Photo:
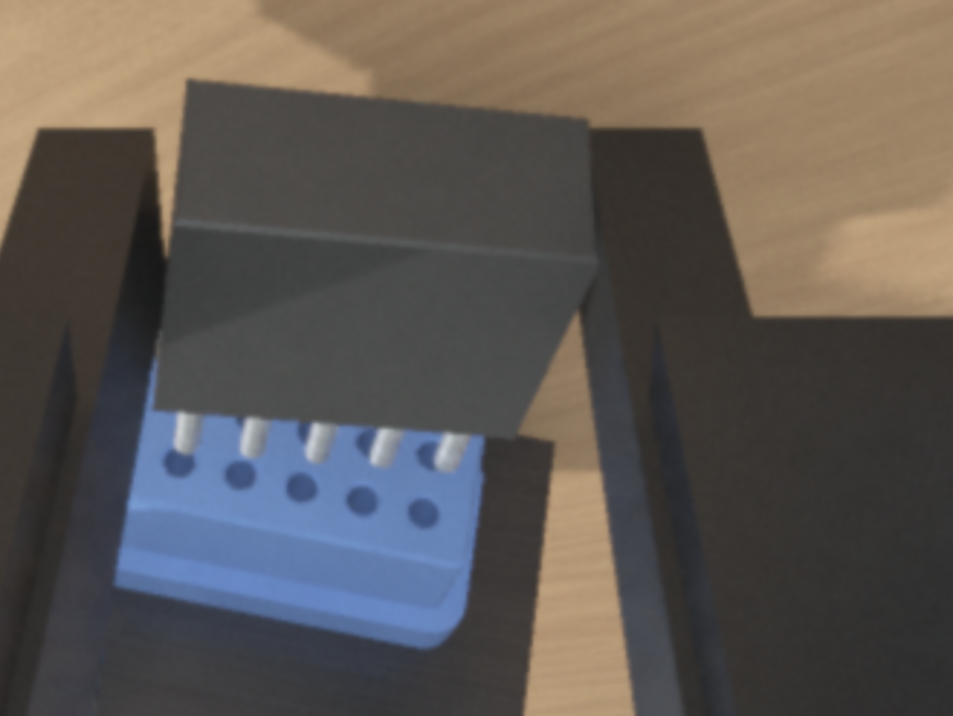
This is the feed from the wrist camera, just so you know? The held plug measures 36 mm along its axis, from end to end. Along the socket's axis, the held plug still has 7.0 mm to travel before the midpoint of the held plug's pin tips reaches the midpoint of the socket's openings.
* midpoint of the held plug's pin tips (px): [319, 422]
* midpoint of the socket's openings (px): [308, 457]
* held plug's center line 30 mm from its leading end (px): [377, 216]
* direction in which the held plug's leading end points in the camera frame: [-0.16, 0.57, 0.81]
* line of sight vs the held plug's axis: 27°
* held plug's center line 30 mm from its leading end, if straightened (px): [376, 244]
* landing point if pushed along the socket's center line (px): [308, 455]

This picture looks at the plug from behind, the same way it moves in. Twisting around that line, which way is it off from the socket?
Counterclockwise.

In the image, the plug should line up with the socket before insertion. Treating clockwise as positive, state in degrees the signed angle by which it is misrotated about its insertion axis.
-8°

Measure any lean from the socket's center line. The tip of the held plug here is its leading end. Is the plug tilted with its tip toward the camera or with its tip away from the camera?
It's tilted 4° with its tip toward the camera.

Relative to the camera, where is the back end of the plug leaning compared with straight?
Away from the camera
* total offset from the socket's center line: 0 mm
